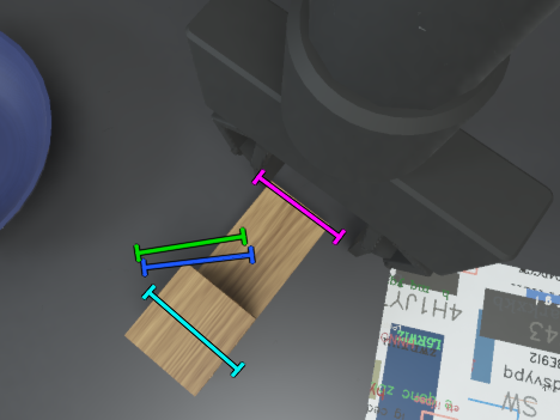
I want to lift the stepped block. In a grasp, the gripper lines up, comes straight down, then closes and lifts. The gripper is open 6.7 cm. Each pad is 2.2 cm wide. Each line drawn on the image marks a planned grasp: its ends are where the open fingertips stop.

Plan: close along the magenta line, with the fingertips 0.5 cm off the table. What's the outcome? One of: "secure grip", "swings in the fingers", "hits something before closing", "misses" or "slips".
secure grip
